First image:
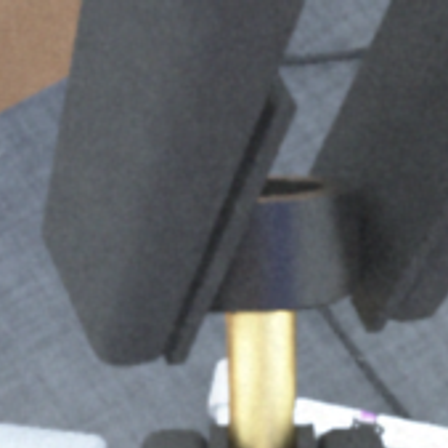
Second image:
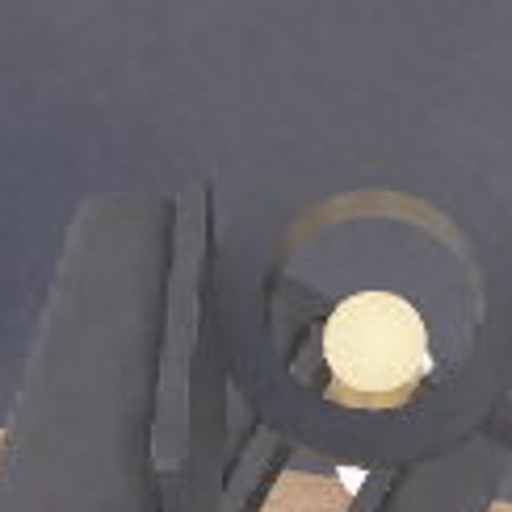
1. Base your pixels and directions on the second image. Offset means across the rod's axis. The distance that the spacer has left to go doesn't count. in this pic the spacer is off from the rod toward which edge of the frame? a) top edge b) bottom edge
a
